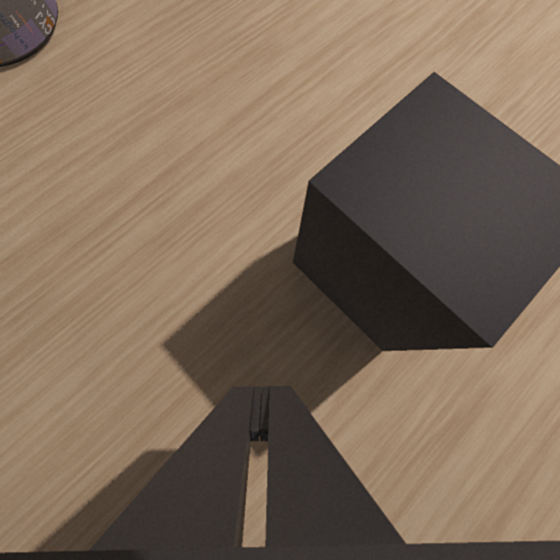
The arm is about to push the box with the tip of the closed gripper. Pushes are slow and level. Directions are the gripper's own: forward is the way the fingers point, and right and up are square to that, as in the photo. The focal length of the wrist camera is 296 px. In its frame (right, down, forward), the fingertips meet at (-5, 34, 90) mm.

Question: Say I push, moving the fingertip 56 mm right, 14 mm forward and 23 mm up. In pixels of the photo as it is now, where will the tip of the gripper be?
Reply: (431, 302)

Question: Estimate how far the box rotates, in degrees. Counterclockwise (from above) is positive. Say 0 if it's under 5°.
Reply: 21

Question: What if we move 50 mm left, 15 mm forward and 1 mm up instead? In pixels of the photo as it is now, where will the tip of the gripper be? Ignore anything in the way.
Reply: (121, 361)

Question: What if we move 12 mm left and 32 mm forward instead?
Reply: (234, 341)

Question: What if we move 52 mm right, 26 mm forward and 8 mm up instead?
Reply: (399, 328)
